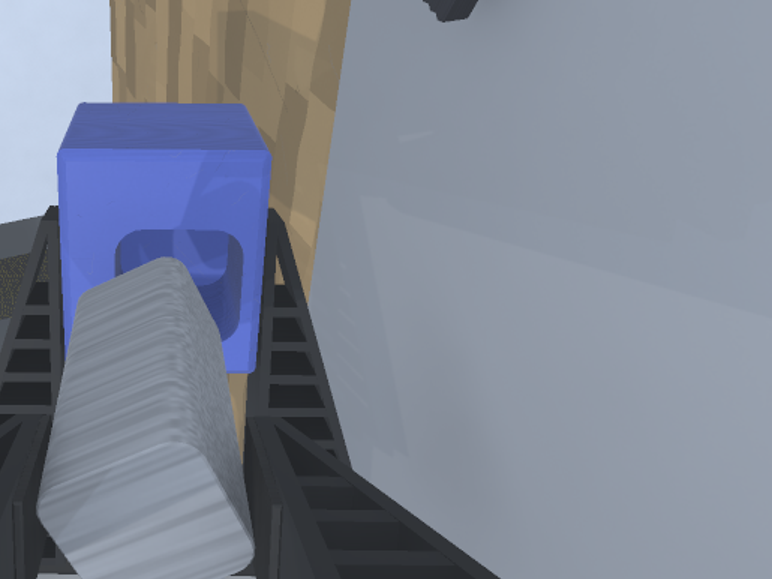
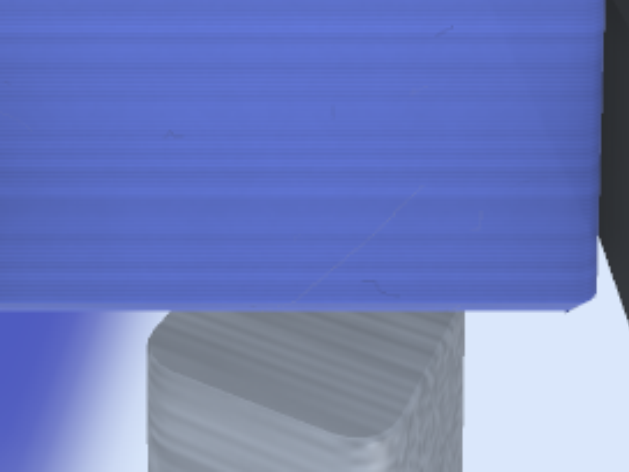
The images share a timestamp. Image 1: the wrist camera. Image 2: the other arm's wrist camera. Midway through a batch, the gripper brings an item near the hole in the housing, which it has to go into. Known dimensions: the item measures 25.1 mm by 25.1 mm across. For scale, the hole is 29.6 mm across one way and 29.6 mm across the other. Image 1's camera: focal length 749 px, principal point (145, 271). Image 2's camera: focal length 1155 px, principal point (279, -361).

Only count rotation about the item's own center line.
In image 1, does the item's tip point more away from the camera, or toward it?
Away
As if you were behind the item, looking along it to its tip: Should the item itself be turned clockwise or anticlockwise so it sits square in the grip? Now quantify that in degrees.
27° clockwise
